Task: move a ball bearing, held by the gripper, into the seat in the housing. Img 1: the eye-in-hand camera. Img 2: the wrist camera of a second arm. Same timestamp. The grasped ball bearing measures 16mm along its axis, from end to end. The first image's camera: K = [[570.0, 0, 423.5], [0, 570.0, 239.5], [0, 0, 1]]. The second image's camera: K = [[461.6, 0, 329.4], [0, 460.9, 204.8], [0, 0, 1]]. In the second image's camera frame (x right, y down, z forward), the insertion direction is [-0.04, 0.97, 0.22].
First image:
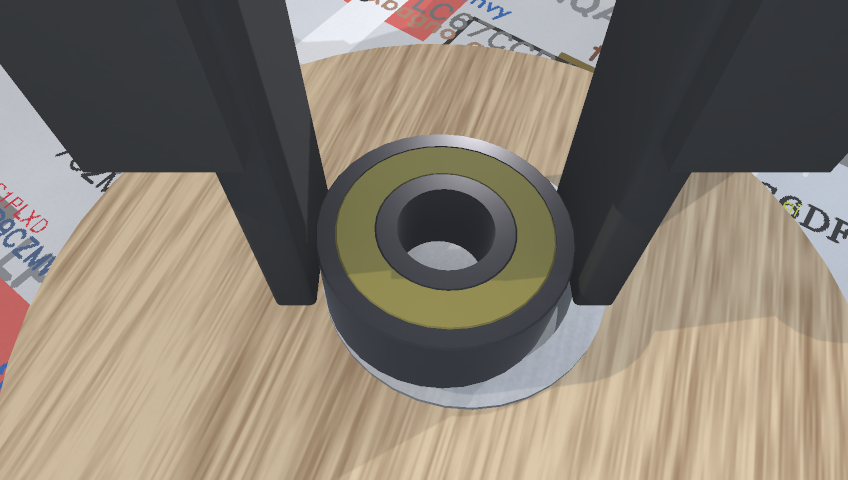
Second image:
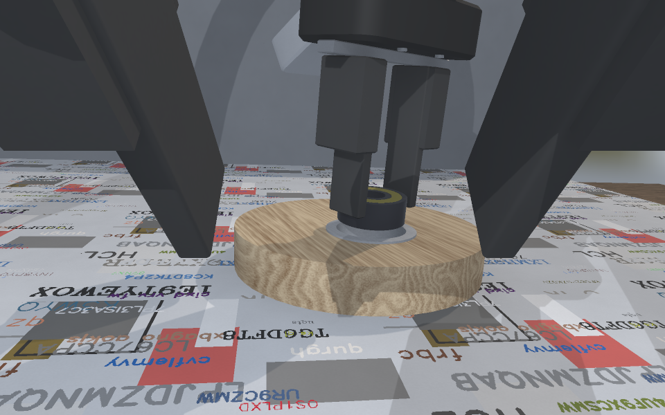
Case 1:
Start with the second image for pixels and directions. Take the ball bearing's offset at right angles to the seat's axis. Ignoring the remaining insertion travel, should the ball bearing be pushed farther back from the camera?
No.
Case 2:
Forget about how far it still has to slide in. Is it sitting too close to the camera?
No
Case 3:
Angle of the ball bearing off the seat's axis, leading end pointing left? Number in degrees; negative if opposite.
+1.3
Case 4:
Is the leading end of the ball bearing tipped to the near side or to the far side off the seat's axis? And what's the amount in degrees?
Far side, 4.2 degrees
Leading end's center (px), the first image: (439, 277)
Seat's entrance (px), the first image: (464, 264)
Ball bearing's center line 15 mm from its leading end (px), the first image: (445, 230)
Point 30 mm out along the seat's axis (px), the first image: (477, 170)
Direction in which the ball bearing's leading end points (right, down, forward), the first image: [-0.04, 0.56, 0.83]
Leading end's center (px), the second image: (370, 218)
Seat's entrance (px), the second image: (371, 228)
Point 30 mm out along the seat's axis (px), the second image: (374, 179)
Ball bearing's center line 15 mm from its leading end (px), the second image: (372, 195)
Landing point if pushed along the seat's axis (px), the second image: (370, 225)
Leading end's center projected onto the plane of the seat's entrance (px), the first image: (439, 287)
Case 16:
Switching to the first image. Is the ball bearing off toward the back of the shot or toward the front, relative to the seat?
Toward the front
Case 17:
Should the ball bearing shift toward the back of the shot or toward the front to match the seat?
Toward the back
